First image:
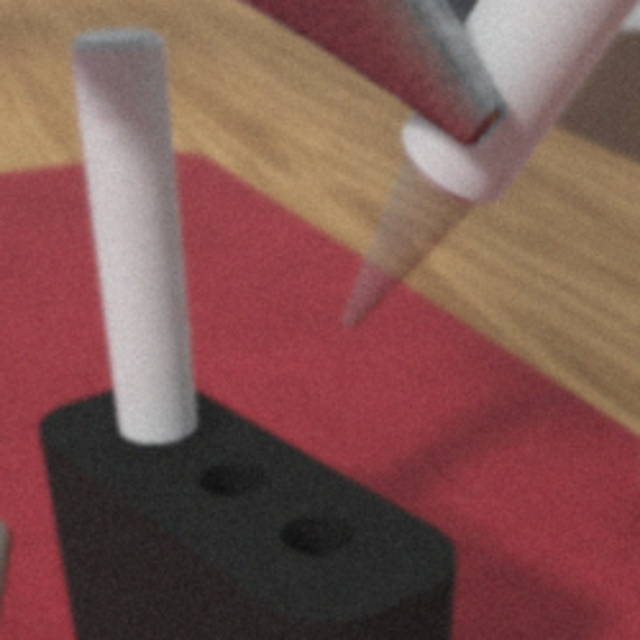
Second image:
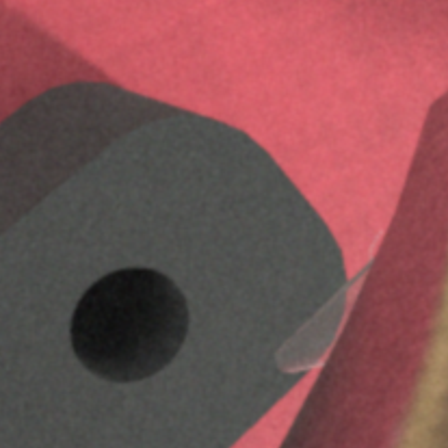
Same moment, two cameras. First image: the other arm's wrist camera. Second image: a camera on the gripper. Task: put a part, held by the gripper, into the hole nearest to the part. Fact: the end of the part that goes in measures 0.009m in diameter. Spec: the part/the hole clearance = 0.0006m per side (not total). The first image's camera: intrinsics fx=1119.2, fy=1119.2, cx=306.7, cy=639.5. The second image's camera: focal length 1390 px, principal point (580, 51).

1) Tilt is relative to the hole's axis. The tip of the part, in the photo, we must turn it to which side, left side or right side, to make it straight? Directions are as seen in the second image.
right
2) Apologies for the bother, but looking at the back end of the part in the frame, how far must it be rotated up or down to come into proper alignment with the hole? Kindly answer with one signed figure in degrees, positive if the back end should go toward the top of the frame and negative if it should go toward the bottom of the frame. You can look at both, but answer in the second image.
-27°
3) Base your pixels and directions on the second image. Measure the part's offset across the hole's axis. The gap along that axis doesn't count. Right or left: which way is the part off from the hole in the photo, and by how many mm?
Right, 4 mm
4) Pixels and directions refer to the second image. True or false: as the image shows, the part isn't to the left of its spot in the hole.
True
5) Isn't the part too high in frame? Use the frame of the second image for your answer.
Yes
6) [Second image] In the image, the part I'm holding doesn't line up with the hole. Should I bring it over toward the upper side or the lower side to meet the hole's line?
lower
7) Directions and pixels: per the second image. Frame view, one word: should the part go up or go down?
down
